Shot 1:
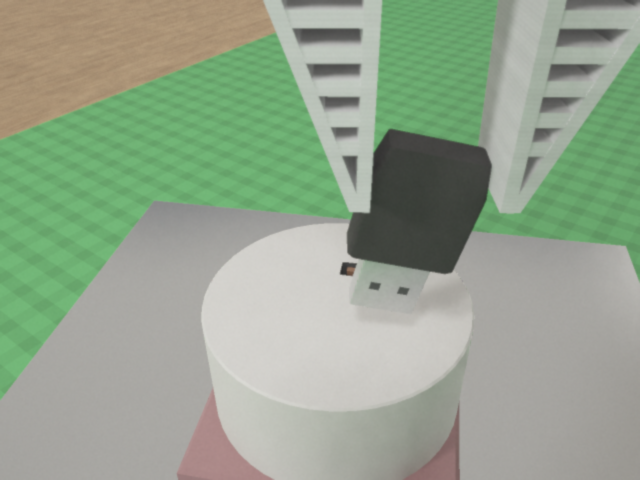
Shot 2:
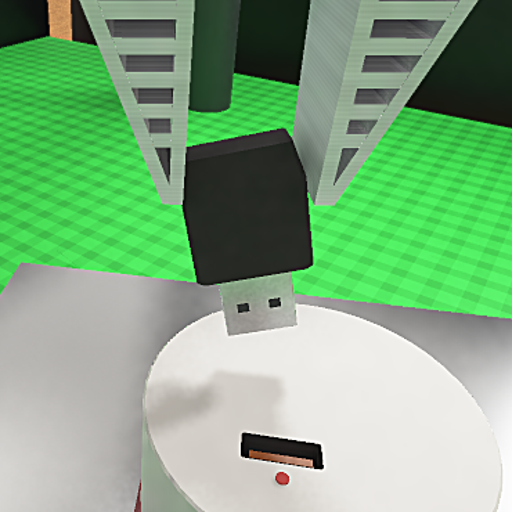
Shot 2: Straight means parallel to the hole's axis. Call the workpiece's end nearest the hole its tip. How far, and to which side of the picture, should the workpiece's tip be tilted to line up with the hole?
13° to the left
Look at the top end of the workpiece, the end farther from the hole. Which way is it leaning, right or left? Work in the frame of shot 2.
Left
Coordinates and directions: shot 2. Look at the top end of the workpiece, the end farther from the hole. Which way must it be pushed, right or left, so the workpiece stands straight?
Right
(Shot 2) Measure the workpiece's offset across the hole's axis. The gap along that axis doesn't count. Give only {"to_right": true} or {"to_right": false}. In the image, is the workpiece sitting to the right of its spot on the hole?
{"to_right": false}
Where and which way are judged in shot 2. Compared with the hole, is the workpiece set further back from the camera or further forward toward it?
Further back
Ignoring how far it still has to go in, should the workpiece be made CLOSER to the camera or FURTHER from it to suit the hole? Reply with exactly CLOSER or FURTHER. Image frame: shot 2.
CLOSER
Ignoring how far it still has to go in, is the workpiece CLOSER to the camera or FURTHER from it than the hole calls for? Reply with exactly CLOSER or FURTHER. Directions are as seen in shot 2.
FURTHER
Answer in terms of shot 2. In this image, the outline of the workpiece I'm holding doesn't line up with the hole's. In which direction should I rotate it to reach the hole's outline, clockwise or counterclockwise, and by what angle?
Clockwise, 10°.
